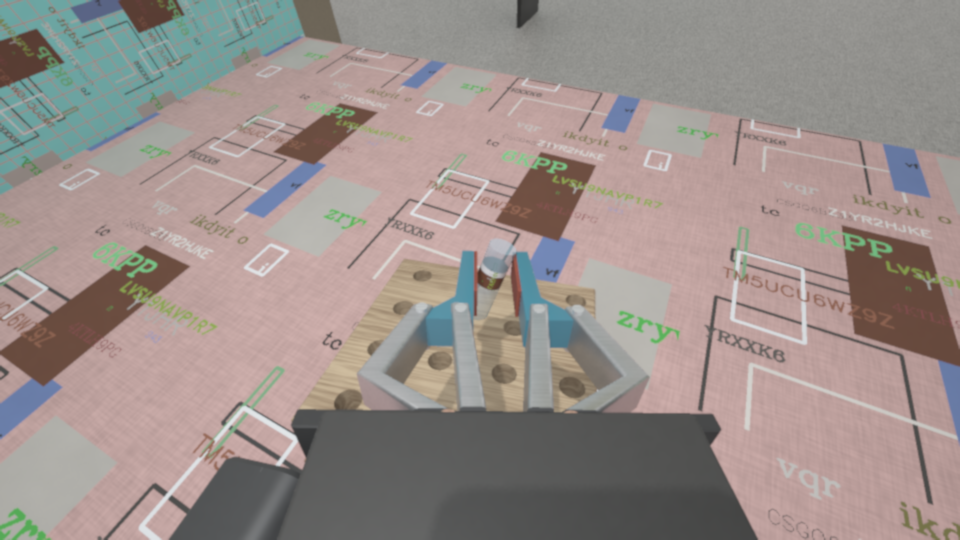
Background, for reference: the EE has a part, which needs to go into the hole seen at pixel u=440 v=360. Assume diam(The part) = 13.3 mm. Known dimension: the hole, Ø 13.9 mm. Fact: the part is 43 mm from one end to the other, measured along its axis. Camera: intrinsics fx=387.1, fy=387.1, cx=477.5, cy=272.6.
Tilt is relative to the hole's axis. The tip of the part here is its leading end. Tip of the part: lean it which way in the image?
Right

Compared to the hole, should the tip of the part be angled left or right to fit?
Right.

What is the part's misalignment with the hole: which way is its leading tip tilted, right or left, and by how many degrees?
Left, 16 degrees

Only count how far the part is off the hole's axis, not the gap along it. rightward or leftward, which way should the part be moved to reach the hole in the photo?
leftward

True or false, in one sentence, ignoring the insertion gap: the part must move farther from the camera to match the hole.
False, it must not move farther from the camera.

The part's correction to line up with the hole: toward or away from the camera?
Toward
